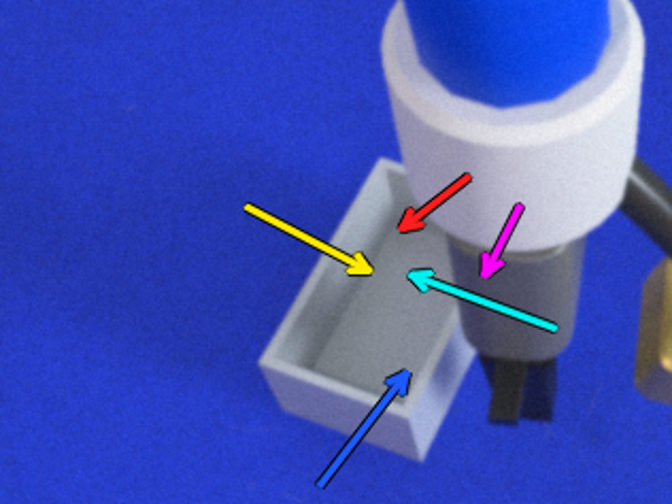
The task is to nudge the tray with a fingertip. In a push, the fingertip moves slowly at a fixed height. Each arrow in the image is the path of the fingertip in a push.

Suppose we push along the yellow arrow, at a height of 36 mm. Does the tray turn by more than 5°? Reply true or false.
false

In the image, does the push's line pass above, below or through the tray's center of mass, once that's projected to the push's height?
Through it

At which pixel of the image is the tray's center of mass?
(401, 311)

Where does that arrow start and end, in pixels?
From (247, 207) to (368, 270)
